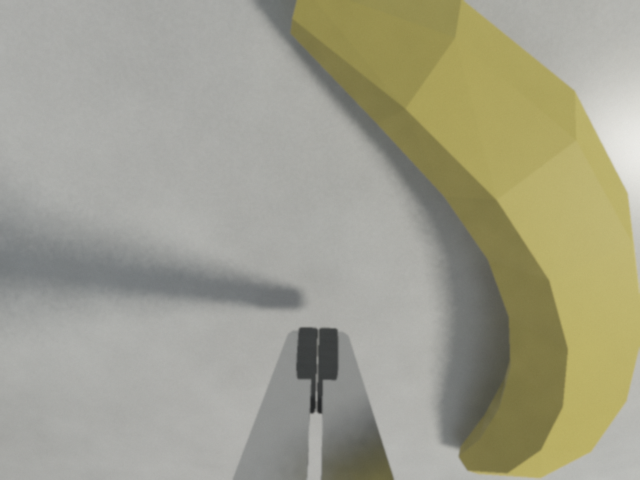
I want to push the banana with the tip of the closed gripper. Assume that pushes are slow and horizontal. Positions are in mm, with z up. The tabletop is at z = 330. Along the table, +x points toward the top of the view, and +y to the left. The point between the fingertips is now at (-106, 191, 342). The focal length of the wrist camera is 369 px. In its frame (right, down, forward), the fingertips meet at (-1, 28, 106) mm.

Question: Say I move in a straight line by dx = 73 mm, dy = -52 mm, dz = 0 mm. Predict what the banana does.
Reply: It slides, and turns clockwise by about 30° (seen from above).

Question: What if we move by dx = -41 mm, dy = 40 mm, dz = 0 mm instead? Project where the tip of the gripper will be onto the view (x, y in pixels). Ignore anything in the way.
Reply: (204, 418)

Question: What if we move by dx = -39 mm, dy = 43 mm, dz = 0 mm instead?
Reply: (193, 414)
